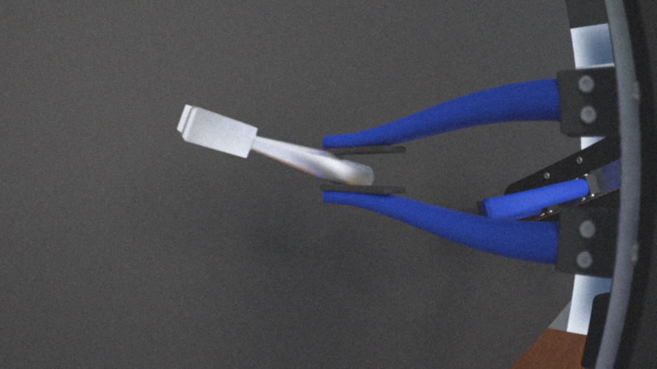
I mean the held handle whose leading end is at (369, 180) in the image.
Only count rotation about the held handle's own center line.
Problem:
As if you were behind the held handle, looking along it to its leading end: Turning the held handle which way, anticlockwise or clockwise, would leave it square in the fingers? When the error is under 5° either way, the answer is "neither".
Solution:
anticlockwise
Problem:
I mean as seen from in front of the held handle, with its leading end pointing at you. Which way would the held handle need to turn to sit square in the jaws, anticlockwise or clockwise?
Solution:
clockwise
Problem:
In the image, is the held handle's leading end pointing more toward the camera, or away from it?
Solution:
away
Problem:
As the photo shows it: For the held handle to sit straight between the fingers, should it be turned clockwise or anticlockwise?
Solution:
anticlockwise
